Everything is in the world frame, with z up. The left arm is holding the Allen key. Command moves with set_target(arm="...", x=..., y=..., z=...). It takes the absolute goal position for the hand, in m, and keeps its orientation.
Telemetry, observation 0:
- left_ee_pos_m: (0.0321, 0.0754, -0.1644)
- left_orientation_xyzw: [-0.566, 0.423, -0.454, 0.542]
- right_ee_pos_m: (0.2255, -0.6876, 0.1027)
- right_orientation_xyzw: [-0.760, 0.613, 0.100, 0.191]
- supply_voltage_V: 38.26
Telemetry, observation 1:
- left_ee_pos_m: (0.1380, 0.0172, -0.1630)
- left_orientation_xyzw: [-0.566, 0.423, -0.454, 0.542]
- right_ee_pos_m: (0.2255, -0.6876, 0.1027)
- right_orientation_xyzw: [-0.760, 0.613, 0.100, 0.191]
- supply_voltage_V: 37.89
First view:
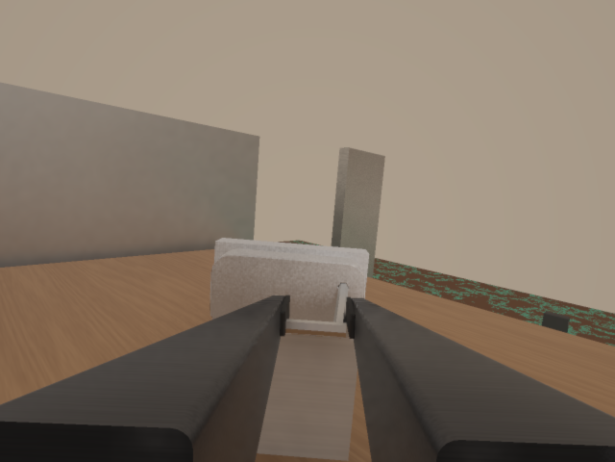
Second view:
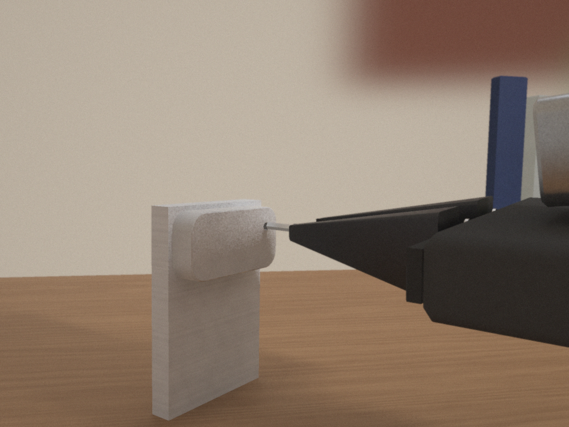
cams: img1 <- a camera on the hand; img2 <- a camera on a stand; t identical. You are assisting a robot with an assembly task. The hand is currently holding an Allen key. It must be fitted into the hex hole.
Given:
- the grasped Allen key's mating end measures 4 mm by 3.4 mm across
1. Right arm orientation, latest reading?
[-0.760, 0.613, 0.100, 0.191]
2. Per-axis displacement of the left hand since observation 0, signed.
(0.1059, -0.0582, 0.0014)
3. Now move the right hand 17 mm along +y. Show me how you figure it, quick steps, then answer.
Now at (0.2255, -0.6876, 0.1027)
Move by (0.0000, 0.0170, 0.0000)
x: 0.2255 + 0.0000 = 0.2255
y: -0.6876 + 0.0170 = -0.6706
z: 0.1027 + 0.0000 = 0.1027
=> set_target(arm="right", x=0.2255, y=-0.6706, z=0.1027)
